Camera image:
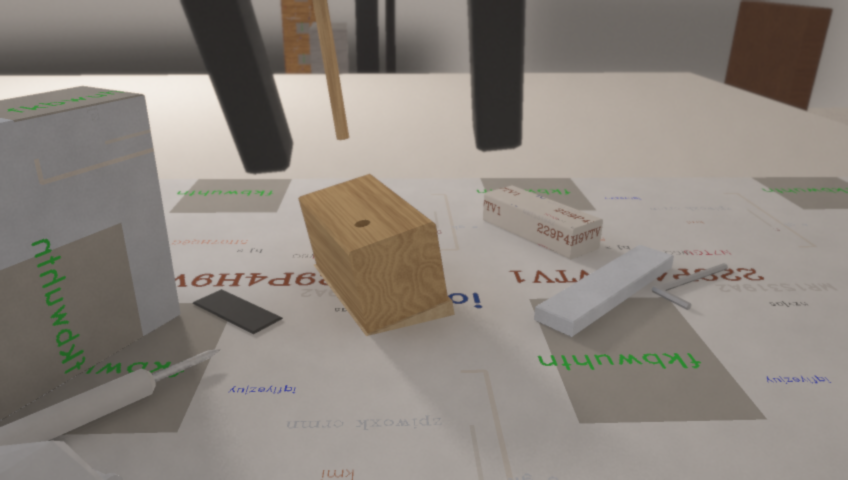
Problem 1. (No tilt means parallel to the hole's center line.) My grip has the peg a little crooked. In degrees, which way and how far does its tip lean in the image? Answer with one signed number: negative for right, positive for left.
3°
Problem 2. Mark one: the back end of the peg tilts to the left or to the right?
right
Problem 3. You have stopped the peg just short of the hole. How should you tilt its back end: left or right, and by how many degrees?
Left, 3°
